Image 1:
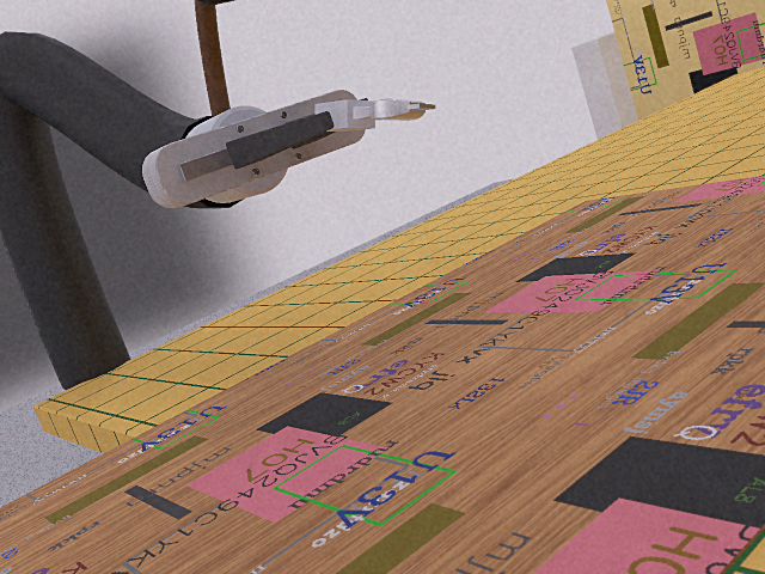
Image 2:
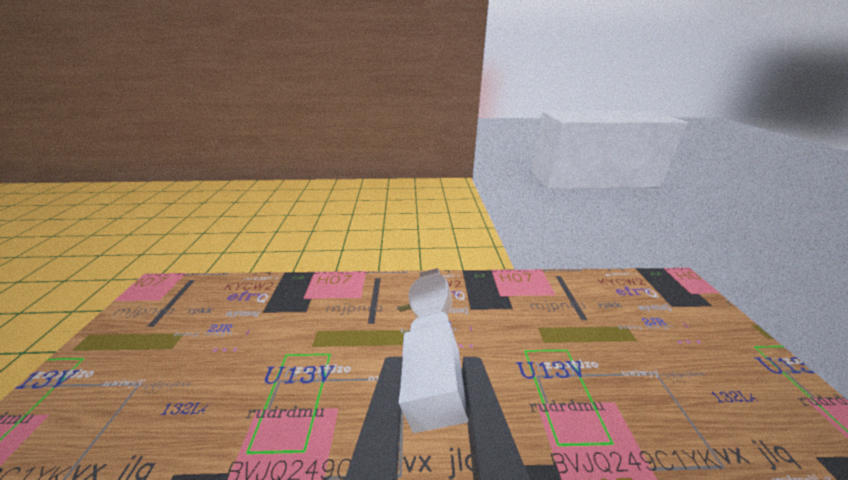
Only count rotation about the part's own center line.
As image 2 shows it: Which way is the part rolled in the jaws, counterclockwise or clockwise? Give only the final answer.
counterclockwise
